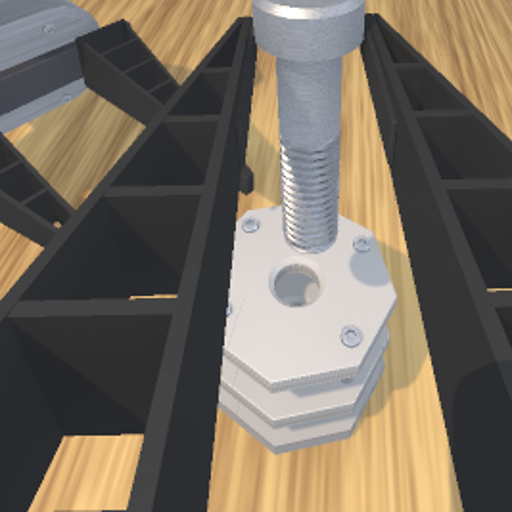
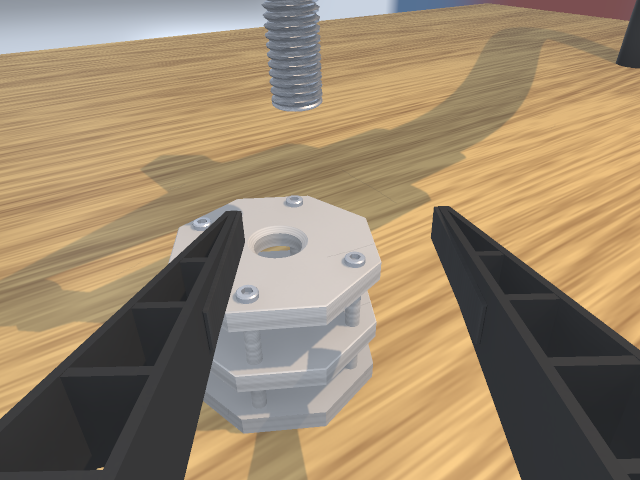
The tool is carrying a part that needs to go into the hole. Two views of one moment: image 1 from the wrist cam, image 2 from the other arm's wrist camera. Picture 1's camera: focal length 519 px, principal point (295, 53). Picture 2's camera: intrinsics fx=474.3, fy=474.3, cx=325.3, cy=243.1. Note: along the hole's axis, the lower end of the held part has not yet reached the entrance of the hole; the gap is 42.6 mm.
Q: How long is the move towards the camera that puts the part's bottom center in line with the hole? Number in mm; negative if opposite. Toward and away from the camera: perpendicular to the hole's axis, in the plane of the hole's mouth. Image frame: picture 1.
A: -12.8
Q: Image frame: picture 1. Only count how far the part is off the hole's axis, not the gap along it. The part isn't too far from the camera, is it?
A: No, it isn't.
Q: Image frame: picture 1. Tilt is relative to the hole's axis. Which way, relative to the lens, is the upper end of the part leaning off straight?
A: Away from the lens
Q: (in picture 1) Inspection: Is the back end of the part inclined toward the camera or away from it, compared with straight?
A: The back end is inclined 3° away from the camera.
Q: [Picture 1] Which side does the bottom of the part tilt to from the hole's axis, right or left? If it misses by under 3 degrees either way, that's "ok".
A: ok
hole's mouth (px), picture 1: (296, 280)
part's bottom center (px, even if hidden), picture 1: (310, 233)
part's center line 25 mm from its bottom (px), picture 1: (309, 168)
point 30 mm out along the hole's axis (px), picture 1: (296, 225)
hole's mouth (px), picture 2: (277, 240)
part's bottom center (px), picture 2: (297, 103)
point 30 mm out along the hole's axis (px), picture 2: (272, 156)
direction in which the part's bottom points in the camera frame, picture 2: [0.03, 0.81, 0.59]
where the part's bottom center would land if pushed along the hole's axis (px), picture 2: (300, 223)
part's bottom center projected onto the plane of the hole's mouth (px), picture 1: (308, 315)
